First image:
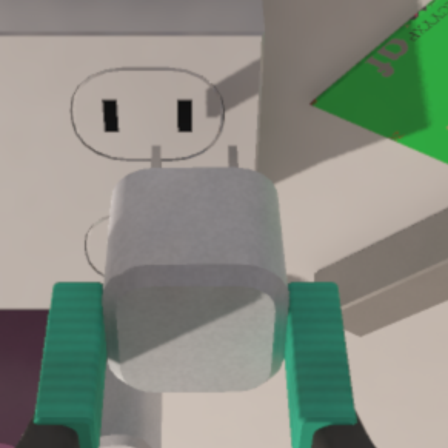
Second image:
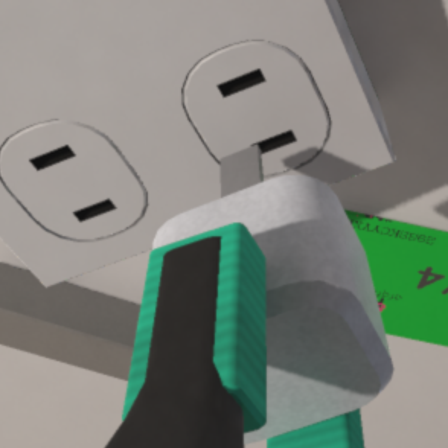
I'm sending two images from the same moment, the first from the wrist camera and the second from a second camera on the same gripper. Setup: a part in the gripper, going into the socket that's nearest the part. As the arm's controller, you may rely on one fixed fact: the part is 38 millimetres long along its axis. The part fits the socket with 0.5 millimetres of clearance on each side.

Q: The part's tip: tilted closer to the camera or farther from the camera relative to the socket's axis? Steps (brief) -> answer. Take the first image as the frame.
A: Tip at [194, 158]
30 mm back along its center line: [195, 297]
If it were straight, that would be at [194, 300]
The difference has a component of 3.5 px closer to the camera
At about 4.46 px/mm, that's 3.5 / 4.46 = 0.8 mm
Its back end leans asin(0.8 / 30) = 2° that way, so its tip points farther from the camera
=> farther
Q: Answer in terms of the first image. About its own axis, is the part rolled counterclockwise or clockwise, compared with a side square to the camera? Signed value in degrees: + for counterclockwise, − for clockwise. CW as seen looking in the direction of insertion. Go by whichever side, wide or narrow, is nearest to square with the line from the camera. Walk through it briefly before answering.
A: Across its tip, its midline runs from [152, 158] to [236, 158]
Square to the camera, that would run from [152, 158] to [236, 157]
So it's rolled about 0°
=> 0
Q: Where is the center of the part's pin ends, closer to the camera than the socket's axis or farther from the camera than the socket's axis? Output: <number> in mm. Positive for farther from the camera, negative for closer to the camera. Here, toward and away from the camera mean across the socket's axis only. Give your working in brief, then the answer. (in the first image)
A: The first image: tip at [194, 158], socket at [147, 116]
The second image: tip at [257, 181], socket at [258, 114]
Let g be the gap along the axis, d the offset away from the first image's camera, and s the offset to the right in the first image
s ≈ 8.2 mm
In the first image it looks 6.6 mm out along the axis: 0.65 g + 0.76 d - 0.03 s = 6.6
In the second image it looks -0.7 mm across the axis (right is positive): -0.94 d + 0.34 s = -0.7
Solving: g = 6.2 mm, d = 3.7 mm
=> 3.7
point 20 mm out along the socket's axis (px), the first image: [142, 200]
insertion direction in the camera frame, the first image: [0.00, -0.62, 0.78]
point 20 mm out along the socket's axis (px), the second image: [262, 194]
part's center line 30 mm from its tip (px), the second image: [269, 328]
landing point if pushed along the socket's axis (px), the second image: [256, 158]
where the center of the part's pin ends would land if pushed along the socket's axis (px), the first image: [194, 133]
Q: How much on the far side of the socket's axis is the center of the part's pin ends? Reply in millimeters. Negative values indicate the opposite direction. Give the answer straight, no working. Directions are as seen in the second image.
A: 8.9
